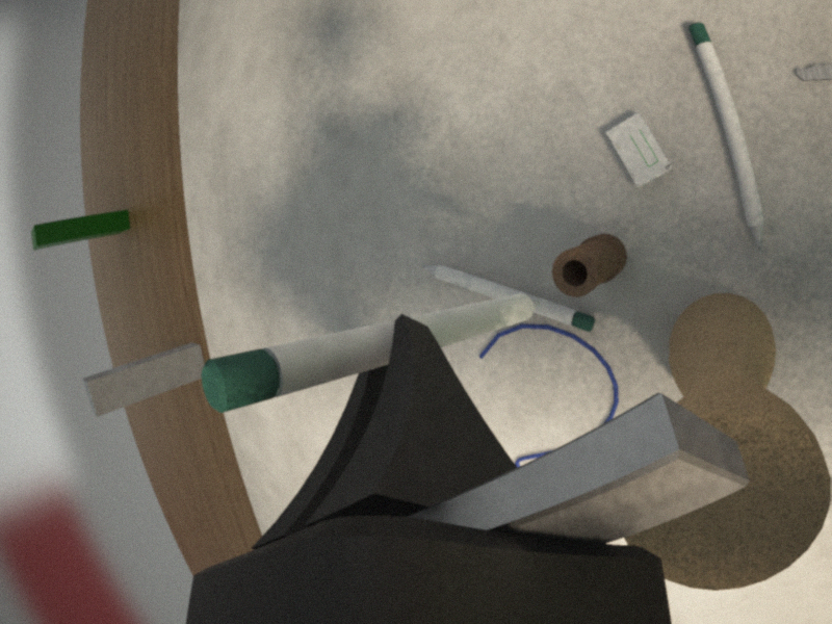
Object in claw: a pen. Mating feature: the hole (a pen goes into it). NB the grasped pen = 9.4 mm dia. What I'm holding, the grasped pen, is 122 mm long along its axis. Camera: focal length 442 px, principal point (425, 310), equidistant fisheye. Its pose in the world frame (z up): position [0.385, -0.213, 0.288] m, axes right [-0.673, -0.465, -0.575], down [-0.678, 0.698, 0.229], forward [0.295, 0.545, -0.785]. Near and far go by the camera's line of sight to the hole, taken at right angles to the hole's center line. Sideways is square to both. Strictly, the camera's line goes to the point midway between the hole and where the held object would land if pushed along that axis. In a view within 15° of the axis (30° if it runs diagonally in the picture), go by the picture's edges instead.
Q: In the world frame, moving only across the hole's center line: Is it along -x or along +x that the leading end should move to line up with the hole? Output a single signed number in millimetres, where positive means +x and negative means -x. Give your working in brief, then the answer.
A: Move down in the image ≈ -2.9 mm, along [-0.95, 0.32, 0.00]
Move farther from the camera ≈ -6.9 mm, along [0.32, 0.95, 0.00]
x: -2.9 × -0.95 + -6.9 × 0.32 = 0.5 mm
So: 0.5
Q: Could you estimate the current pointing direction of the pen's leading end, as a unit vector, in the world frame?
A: [-0.12, 0.02, -0.99]
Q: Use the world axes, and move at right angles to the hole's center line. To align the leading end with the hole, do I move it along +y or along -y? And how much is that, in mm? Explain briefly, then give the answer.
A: Move down in the image ≈ -2.9 mm, along [-0.95, 0.32, 0.00]
Move farther from the camera ≈ -6.9 mm, along [0.32, 0.95, 0.00]
y: -2.9 × 0.32 + -6.9 × 0.95 = -7.5 mm
So: -y, 7.5 mm
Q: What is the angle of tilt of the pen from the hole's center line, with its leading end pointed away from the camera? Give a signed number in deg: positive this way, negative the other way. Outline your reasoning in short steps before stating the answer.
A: Leading end at (538, 302)
50 mm back along its center line: (461, 323)
If it were straight, that would be at (473, 341)
The difference has a component of 2.7 px farther from the camera
At about 2.98 px/mm, that's 2.7 / 2.98 = 0.9 mm
Its tail end leans asin(0.9 / 50) = 1° that way, so its leading end points closer to the camera
So: -1
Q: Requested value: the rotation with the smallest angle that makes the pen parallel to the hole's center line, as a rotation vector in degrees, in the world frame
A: [-1, -7, 0]
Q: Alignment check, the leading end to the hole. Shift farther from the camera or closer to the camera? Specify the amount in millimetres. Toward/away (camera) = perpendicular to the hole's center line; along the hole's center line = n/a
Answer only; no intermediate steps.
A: Closer, 6.9 mm
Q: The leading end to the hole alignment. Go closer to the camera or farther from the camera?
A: Closer
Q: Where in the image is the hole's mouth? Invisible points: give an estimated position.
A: (574, 273)
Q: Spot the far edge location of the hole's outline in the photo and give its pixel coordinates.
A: (563, 279)
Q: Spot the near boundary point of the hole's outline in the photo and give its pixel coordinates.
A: (585, 266)
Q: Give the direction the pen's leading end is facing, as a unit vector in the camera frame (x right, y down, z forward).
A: [0.64, -0.13, 0.76]
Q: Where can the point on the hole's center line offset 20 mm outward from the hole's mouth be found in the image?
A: (560, 281)
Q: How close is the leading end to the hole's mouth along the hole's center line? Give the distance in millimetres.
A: 32.8 mm
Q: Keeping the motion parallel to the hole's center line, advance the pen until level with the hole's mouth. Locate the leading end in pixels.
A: (565, 286)
